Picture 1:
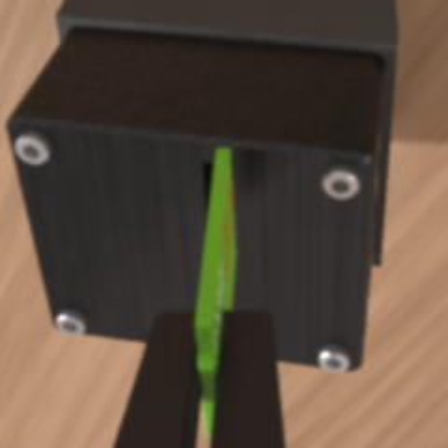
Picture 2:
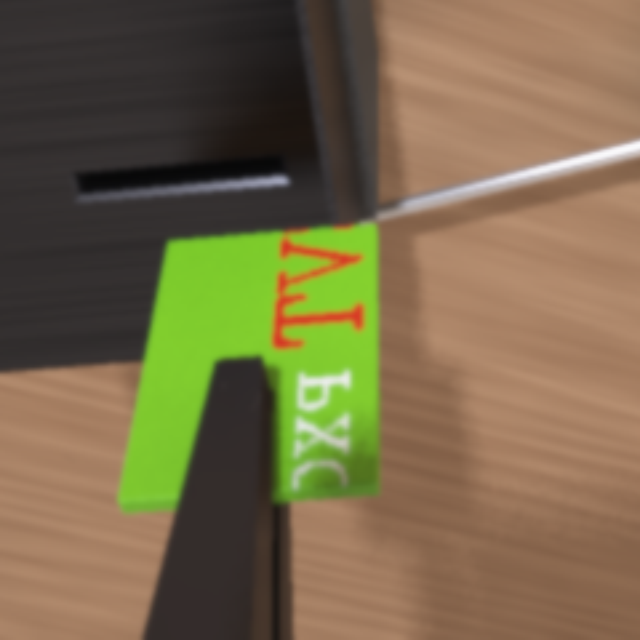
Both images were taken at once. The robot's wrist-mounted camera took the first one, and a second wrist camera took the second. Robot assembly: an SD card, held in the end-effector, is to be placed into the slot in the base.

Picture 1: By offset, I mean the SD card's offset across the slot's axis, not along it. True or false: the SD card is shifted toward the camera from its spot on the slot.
True
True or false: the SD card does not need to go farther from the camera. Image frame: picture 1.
False
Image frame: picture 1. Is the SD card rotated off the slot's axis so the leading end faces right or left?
Left
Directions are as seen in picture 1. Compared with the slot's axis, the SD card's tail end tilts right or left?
Right
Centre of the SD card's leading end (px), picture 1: (226, 202)
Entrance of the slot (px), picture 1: (213, 216)
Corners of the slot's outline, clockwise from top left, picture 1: (201, 163), (218, 165), (225, 265), (209, 263)
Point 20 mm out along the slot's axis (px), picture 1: (183, 311)
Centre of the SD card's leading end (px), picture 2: (273, 237)
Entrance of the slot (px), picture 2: (178, 178)
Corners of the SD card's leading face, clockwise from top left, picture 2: (168, 240), (376, 222), (378, 235), (172, 253)
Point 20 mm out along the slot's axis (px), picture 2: (146, 290)
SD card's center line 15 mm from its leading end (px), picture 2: (262, 345)
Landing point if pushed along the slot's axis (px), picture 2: (278, 201)
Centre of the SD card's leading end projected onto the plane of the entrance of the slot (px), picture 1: (236, 172)
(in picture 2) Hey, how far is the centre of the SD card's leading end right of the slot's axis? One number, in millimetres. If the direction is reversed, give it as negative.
12.2
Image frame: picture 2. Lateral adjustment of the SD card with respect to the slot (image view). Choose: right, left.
Left
